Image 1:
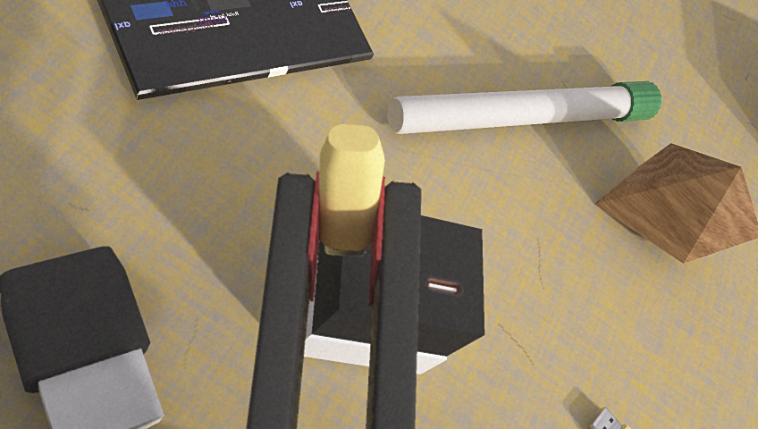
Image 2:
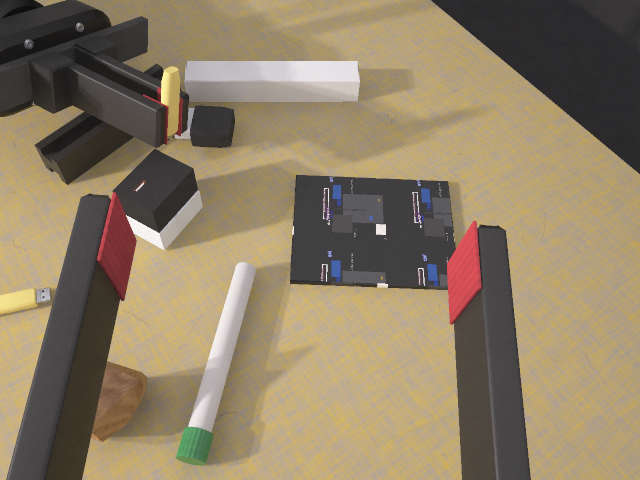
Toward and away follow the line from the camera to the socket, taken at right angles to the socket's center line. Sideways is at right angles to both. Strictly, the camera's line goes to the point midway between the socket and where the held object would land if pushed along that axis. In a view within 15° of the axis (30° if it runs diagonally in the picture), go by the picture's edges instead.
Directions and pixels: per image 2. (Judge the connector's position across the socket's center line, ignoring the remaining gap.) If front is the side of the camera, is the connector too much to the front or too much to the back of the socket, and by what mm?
Too much to the back, 17 mm.
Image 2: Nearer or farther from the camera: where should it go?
nearer
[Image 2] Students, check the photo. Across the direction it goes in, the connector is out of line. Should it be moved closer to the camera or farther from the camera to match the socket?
Closer
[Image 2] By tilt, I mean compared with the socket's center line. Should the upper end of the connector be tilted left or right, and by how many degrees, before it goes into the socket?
Left, 14 degrees
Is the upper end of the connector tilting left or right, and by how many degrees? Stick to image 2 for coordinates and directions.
Right, 14 degrees
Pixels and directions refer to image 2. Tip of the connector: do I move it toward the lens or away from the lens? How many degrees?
Away from the lens, 12°
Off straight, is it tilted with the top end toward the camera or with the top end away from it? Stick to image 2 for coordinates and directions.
Top away
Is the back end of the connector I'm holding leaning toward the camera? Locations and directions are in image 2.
No.
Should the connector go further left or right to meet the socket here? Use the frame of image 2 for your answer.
left
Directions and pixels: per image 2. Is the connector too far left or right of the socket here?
right
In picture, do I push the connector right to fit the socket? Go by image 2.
No
